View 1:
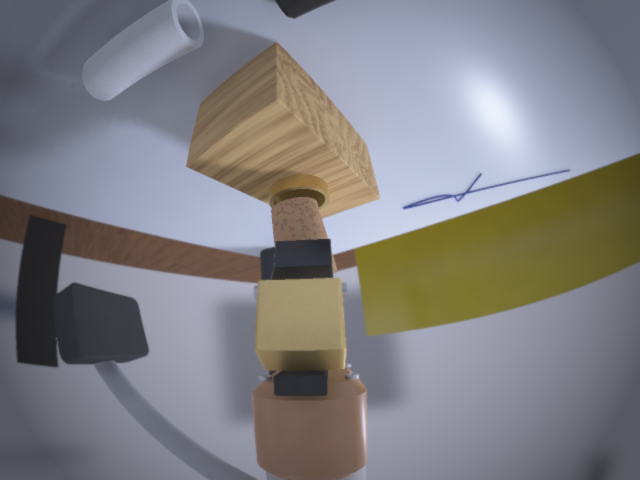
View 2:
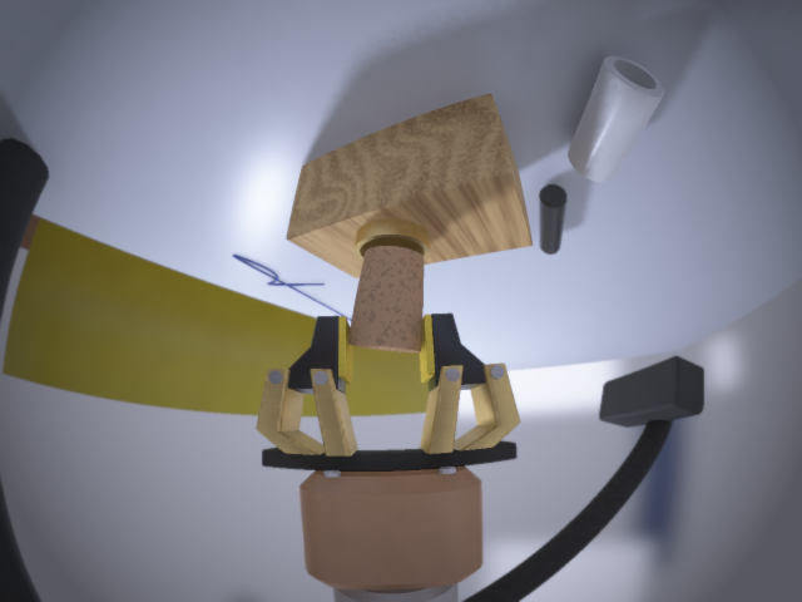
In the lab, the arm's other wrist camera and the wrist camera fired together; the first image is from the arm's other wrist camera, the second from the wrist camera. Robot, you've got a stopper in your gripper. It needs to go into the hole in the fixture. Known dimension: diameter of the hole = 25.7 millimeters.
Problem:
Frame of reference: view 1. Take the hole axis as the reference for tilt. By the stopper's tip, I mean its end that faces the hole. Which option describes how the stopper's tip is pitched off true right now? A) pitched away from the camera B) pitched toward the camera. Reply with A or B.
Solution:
B

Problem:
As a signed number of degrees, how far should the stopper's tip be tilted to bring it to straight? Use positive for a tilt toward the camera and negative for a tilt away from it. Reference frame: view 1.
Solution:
-4°

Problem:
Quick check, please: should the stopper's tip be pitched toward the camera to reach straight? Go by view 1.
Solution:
No

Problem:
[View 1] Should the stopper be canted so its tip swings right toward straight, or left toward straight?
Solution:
Right

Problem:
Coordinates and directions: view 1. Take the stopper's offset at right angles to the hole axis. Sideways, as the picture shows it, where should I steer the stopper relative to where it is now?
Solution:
Further right

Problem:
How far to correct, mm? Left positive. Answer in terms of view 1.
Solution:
-3 mm
